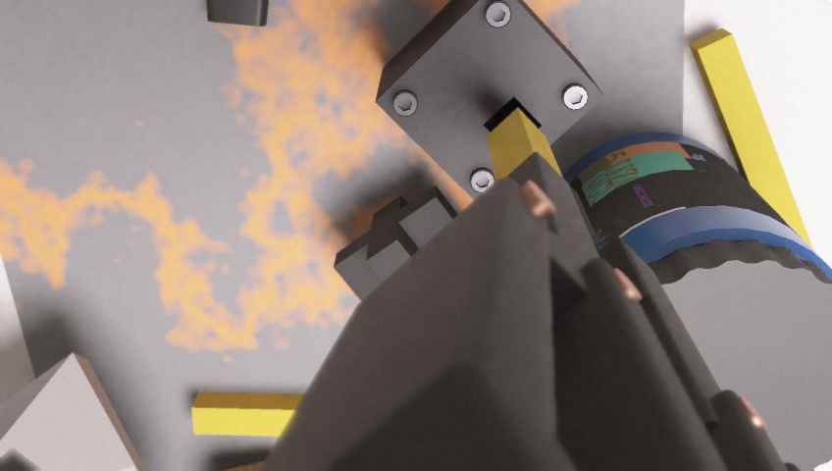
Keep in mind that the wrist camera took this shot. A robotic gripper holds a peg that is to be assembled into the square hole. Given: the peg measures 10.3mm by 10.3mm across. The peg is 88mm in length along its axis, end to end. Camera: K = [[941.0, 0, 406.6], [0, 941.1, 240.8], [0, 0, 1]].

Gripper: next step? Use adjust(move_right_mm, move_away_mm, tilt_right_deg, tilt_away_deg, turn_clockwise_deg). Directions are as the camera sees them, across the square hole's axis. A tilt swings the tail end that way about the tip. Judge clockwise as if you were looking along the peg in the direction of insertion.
adjust(-0.1, 0.1, 0, 0, 0)
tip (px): [516, 136]
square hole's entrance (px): [512, 125]
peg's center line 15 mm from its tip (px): [521, 154]
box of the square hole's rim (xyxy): [482, 96, 542, 153]
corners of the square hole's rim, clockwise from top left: [482, 124], [513, 96], [542, 125], [511, 153]
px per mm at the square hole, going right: 3.9
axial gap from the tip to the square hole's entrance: 10.7 mm
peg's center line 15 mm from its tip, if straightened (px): [521, 154]
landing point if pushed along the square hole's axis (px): [512, 125]
